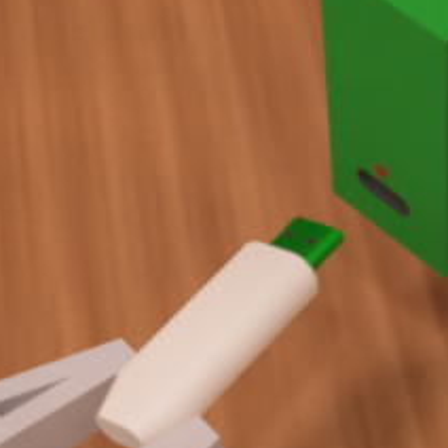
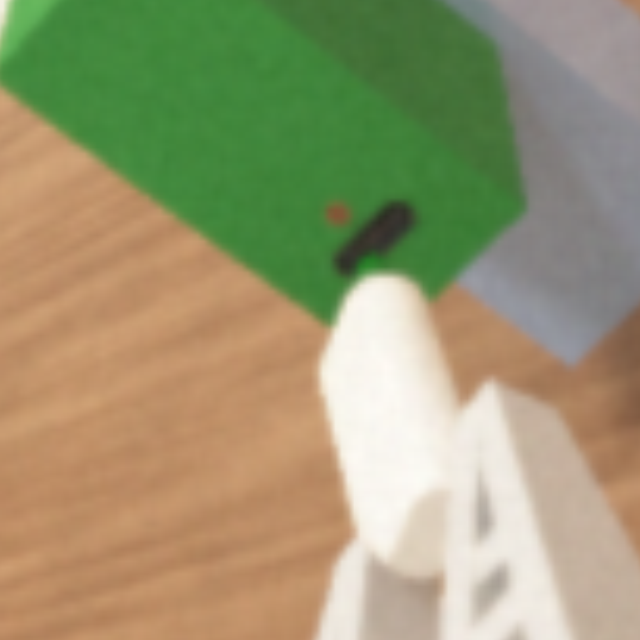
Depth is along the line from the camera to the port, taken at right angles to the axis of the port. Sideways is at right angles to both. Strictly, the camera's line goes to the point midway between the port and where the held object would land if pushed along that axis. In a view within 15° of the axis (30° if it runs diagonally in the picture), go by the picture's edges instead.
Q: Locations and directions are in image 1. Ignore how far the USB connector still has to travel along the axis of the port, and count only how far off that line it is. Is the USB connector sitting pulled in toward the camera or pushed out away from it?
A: Pulled in toward the camera, 1.1 mm.
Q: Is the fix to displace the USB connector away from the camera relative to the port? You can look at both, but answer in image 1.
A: Yes
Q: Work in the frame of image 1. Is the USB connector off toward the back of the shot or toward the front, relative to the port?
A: Toward the front
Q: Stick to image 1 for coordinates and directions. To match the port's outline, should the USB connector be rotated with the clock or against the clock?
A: with
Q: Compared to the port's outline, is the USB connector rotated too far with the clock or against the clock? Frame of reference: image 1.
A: against
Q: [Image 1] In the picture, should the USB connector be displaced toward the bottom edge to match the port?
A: Yes
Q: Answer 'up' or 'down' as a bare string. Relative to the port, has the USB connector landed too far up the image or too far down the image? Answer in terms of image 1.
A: up
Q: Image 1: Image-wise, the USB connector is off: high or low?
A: High
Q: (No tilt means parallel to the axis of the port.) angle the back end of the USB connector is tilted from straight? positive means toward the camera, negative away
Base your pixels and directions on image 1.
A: +3°
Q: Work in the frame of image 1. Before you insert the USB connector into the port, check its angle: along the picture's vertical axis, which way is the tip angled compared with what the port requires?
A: Up
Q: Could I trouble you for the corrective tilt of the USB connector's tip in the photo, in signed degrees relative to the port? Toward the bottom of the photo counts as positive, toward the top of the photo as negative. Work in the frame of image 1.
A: +7°
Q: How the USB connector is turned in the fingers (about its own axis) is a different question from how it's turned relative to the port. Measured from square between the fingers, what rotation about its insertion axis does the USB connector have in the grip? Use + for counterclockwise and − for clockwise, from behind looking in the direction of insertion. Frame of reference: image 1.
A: 9°
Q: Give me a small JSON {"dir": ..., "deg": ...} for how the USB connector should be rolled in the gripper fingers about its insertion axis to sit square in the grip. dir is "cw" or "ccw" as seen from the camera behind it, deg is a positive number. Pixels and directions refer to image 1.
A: {"dir": "cw", "deg": 9}
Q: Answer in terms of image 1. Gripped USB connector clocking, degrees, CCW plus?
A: +9°
